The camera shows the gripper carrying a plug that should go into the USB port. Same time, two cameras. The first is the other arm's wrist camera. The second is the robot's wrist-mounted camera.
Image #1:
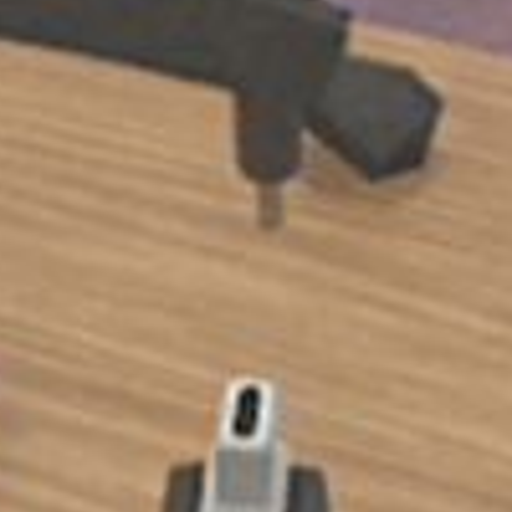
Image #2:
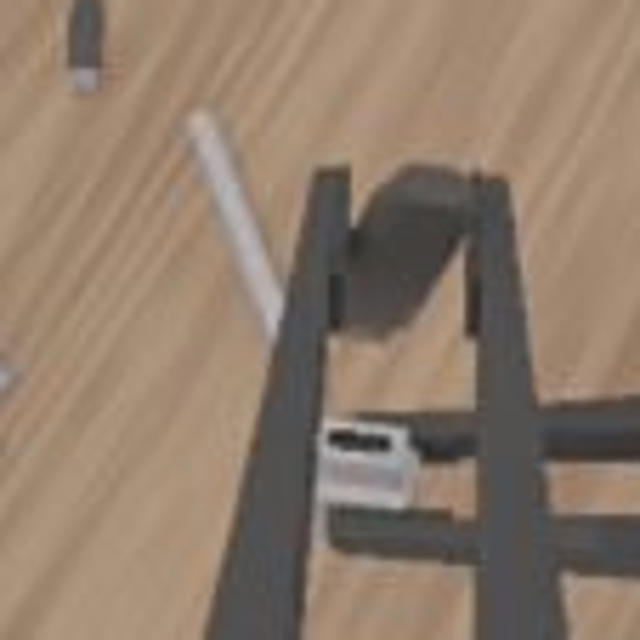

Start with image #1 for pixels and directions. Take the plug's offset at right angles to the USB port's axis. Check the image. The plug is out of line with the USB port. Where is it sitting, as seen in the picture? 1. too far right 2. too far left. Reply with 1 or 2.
1
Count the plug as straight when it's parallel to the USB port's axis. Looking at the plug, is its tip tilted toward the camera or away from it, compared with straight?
away
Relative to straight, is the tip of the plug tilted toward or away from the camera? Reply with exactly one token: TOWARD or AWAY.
AWAY
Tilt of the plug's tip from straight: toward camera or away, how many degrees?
Away, 15°
